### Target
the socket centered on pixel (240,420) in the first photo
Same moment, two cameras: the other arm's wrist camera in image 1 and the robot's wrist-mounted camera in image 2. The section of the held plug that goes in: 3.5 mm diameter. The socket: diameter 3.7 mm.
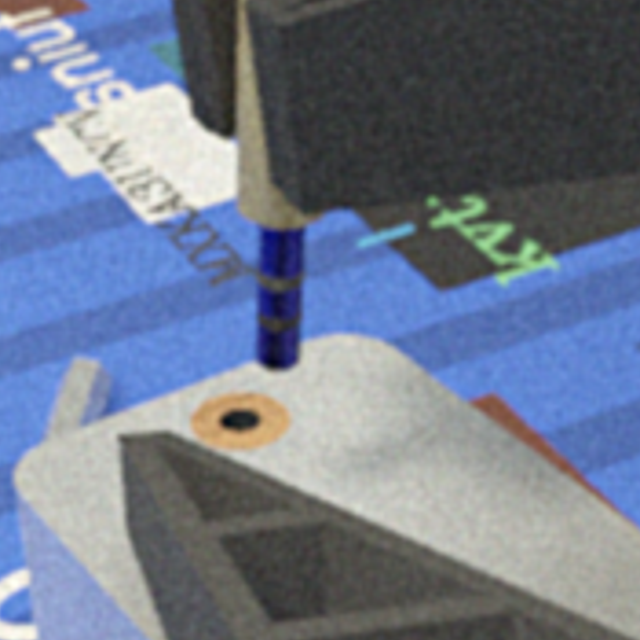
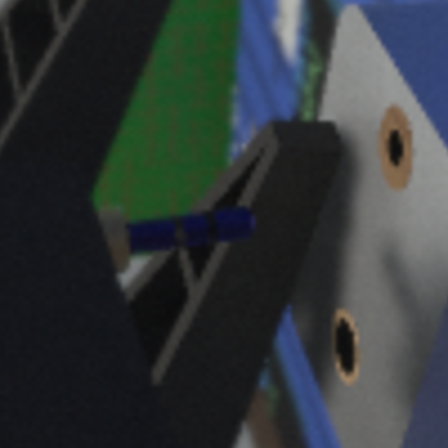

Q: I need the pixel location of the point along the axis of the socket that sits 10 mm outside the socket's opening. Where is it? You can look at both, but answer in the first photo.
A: (234, 320)
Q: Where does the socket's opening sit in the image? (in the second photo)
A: (395, 148)
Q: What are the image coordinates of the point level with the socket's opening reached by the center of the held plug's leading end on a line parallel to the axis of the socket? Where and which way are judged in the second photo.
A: (367, 213)
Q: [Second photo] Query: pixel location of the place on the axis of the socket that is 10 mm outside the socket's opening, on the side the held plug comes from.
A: (297, 154)
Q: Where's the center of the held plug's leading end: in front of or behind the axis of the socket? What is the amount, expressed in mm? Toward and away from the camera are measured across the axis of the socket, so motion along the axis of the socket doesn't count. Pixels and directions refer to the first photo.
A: in front, 10.4 mm
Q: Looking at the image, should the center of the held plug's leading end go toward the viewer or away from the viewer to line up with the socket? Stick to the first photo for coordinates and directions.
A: away
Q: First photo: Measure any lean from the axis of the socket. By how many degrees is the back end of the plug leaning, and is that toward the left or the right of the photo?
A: 4°, toward the right.
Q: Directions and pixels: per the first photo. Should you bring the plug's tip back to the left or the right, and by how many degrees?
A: The right, 4°
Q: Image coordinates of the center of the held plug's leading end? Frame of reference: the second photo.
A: (251, 221)
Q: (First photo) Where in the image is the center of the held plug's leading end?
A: (277, 364)
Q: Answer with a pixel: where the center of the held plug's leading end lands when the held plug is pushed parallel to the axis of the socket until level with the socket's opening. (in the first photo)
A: (283, 495)
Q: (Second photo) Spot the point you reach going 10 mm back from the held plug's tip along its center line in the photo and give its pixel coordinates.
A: (159, 234)
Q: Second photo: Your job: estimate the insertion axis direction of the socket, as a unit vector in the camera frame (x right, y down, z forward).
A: [1.00, -0.07, 0.07]
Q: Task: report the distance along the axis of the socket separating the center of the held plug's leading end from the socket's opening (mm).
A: 12.5 mm
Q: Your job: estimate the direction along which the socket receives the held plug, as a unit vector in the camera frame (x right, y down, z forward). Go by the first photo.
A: [0.12, 0.85, 0.52]
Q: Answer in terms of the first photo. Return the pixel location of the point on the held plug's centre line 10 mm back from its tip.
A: (281, 251)
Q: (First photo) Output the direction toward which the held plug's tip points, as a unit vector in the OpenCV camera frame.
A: [0.06, 0.84, 0.53]
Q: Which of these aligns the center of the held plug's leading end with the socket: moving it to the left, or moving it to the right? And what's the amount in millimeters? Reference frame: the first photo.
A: left, 3.2 mm
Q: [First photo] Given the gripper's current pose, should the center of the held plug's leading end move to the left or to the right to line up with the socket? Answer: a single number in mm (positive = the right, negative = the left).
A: -3.2
